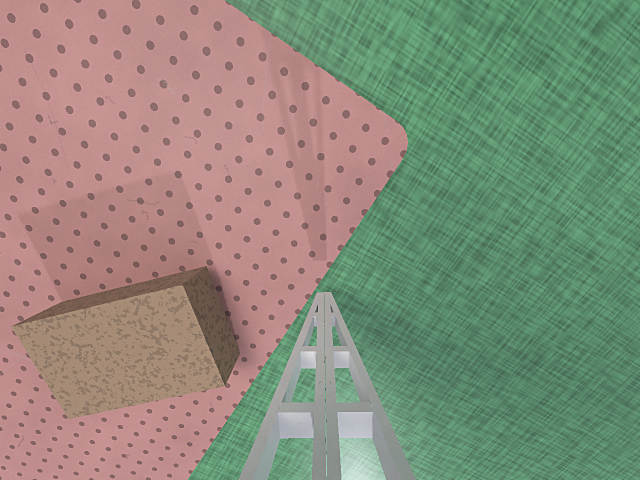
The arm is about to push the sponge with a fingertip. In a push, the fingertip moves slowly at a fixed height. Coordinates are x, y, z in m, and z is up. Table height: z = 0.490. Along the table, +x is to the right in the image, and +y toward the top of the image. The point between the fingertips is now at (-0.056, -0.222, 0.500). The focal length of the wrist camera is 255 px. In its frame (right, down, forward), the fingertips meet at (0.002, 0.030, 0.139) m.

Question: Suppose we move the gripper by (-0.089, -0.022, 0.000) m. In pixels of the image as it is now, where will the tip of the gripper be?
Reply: (167, 331)

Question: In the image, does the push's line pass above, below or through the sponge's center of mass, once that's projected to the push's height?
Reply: Through it

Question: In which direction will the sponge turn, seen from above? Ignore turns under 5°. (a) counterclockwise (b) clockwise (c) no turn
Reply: c
